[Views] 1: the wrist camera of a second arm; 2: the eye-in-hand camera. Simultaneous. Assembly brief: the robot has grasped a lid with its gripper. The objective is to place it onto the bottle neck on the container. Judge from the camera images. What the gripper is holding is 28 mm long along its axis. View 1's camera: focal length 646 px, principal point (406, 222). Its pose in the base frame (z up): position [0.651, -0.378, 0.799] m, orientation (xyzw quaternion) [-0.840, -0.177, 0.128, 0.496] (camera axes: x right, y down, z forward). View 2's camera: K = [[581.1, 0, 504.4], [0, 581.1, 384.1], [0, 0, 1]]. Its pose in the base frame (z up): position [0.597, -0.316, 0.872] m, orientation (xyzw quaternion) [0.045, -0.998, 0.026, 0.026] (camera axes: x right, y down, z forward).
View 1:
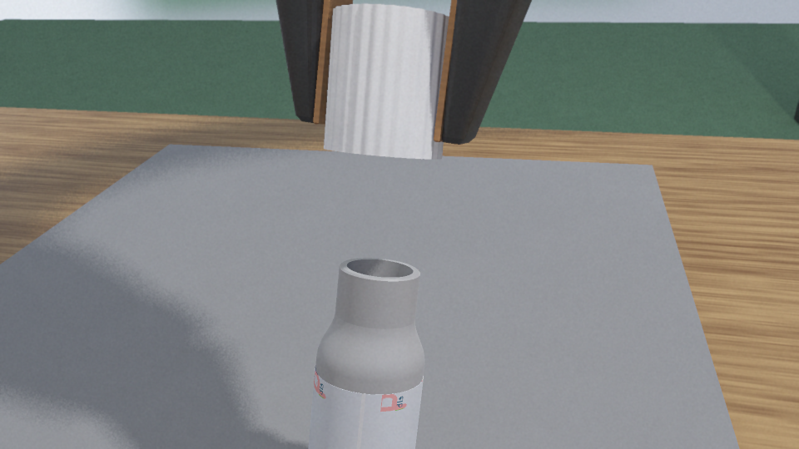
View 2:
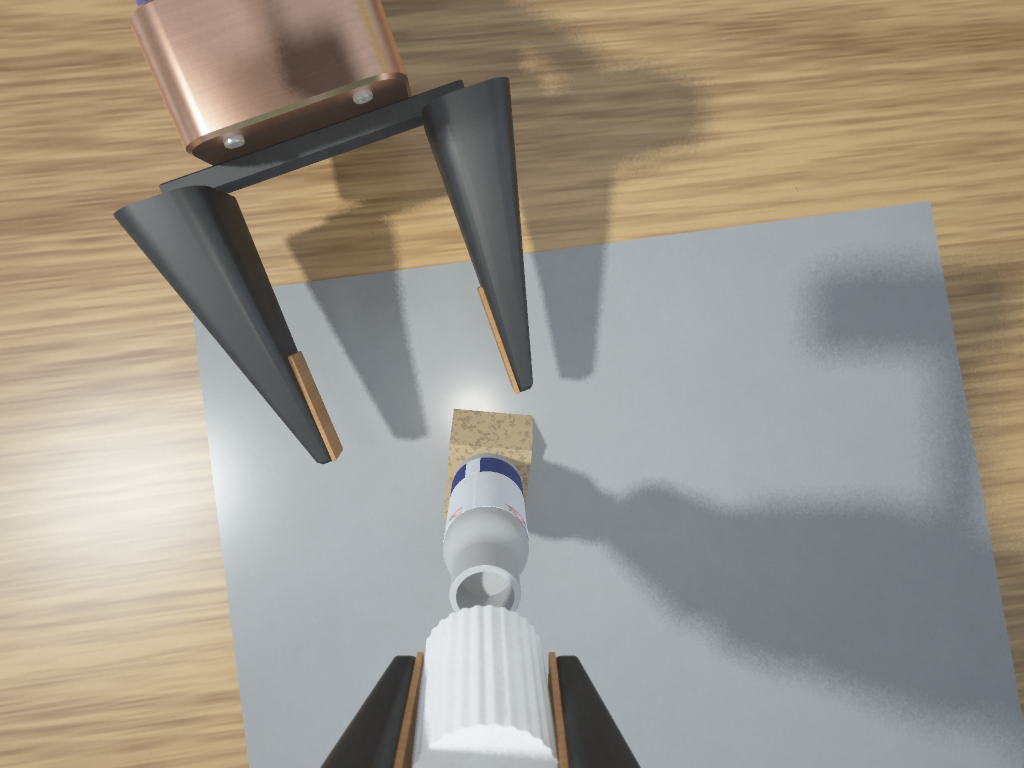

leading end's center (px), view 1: (383, 153)
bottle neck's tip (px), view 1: (380, 267)
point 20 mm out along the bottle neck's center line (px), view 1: (388, 180)
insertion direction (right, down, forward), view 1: [-0.11, 0.98, 0.18]
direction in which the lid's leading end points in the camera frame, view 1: [-0.09, 0.99, 0.15]
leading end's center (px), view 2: (483, 654)
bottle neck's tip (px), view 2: (485, 597)
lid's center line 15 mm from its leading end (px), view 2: (484, 714)
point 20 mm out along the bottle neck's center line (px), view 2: (484, 653)
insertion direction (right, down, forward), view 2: [-0.02, -0.29, 0.96]
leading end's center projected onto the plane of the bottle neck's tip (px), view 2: (484, 578)
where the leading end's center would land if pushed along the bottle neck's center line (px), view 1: (371, 273)

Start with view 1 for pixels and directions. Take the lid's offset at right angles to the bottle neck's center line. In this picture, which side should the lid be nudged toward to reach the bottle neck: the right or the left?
It should be nudged toward the right.

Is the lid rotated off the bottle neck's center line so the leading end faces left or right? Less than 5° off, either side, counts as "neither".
neither

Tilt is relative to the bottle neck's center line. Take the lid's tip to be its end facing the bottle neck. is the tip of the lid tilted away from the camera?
no

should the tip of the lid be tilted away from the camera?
yes

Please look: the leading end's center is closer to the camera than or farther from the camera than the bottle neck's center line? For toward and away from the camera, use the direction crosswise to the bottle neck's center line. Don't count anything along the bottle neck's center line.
closer
